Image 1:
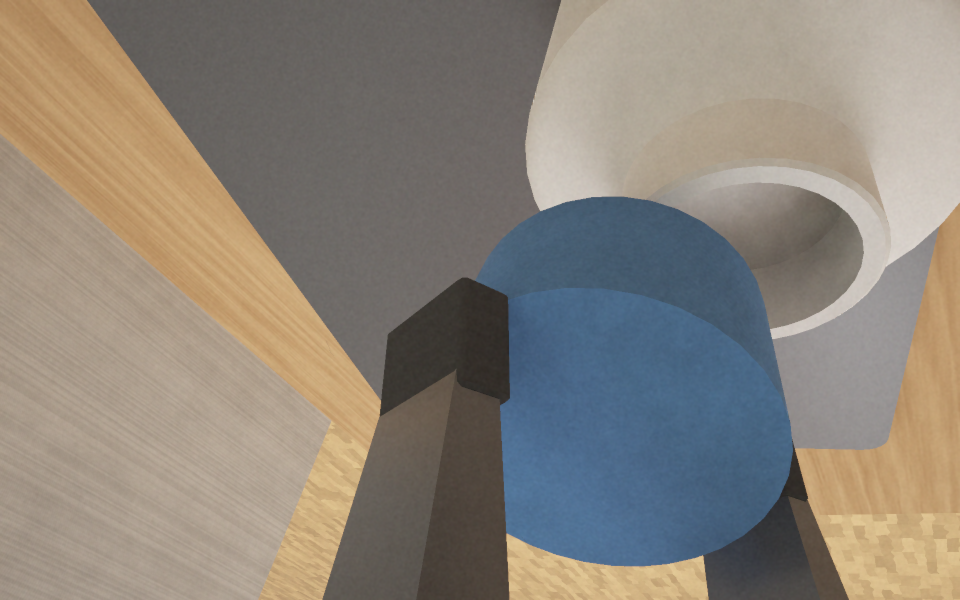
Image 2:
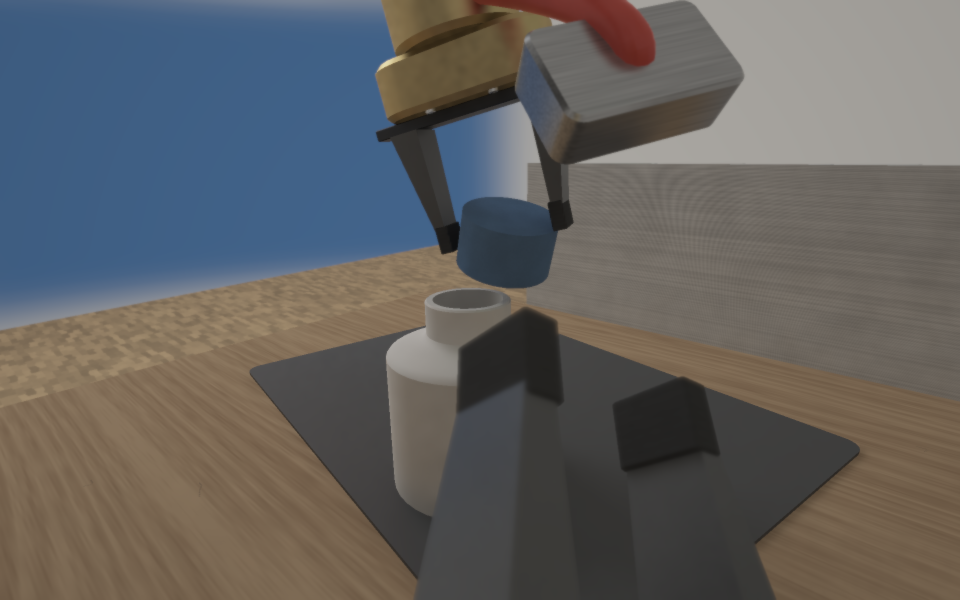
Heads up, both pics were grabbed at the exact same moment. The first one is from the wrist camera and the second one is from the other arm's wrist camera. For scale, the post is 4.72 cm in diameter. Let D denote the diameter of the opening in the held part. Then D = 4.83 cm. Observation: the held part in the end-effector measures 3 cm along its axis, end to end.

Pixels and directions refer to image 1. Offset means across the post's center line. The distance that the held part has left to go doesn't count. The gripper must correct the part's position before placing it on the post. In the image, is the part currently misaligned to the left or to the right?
To the left
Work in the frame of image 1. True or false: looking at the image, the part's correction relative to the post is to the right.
True
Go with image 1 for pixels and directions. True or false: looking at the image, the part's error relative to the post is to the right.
False
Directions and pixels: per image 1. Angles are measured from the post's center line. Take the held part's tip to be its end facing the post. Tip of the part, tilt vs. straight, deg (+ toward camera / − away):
-17.1°
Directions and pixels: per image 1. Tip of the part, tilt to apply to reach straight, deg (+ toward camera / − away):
17.1°
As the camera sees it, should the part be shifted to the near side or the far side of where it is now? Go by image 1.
the near side
